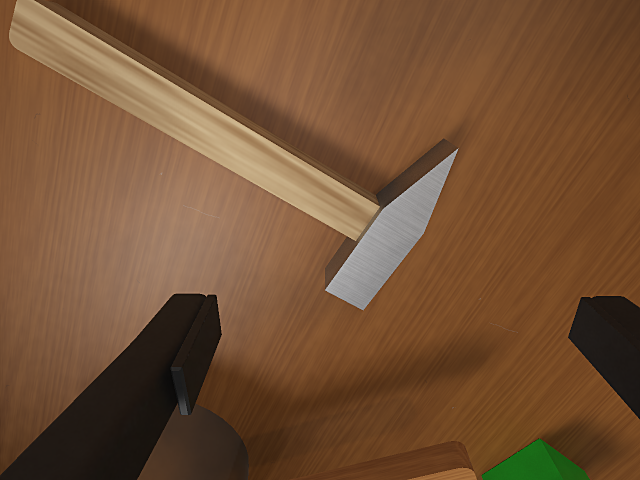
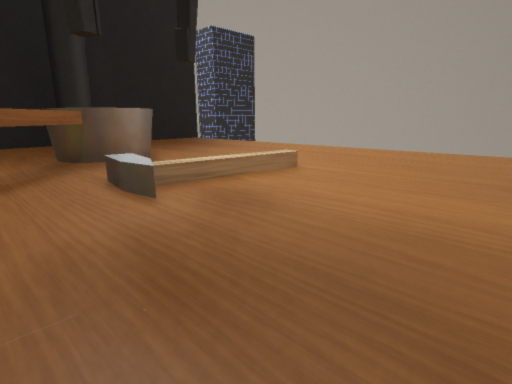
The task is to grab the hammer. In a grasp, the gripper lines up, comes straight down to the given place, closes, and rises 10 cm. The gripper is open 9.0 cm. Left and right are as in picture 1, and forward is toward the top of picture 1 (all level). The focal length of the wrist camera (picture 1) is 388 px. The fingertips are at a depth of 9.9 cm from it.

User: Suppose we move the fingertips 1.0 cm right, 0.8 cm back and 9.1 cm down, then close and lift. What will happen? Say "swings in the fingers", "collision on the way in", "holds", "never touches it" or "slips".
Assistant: holds

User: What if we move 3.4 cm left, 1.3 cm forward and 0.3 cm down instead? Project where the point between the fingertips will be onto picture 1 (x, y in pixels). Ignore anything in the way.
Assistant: (262, 263)

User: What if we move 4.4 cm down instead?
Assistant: (375, 243)
